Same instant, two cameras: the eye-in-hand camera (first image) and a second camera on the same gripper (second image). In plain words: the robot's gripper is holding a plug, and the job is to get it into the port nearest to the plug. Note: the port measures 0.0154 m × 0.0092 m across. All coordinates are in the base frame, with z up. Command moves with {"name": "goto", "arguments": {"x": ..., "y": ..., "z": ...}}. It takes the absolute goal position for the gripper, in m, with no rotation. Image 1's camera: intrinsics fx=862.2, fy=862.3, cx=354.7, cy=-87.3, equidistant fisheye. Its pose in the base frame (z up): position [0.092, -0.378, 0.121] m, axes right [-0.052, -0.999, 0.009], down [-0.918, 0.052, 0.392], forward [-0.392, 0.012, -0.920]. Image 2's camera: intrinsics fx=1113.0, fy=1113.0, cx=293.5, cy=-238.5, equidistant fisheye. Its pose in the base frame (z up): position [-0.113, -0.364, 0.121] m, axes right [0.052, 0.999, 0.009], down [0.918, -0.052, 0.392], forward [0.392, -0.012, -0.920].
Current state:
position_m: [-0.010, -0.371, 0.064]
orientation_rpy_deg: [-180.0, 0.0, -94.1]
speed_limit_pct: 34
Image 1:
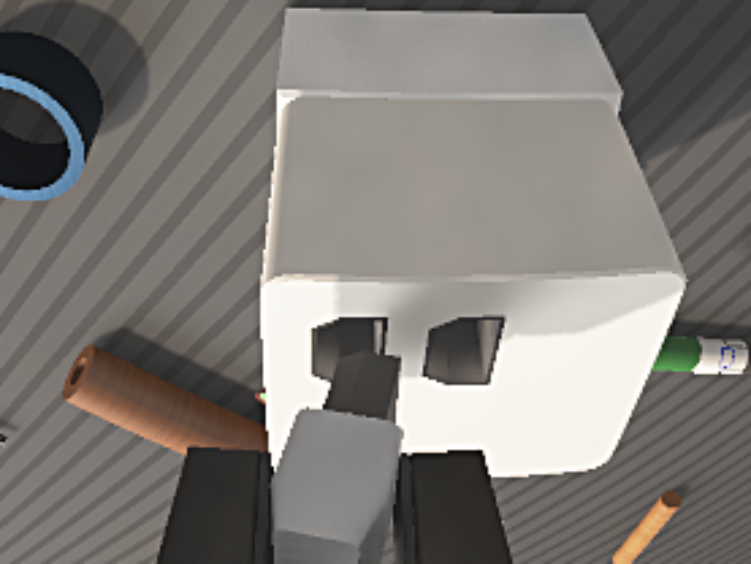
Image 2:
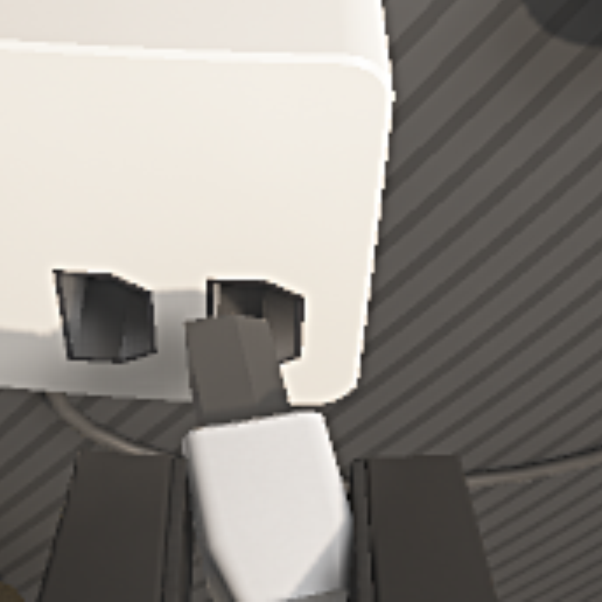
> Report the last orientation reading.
[-180.0, 0.0, -94.1]
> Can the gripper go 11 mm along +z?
{"name": "goto", "arguments": {"x": -0.010, "y": -0.371, "z": 0.075}}
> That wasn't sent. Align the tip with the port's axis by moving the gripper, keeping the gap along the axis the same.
{"name": "goto", "arguments": {"x": -0.008, "y": -0.368, "z": 0.064}}
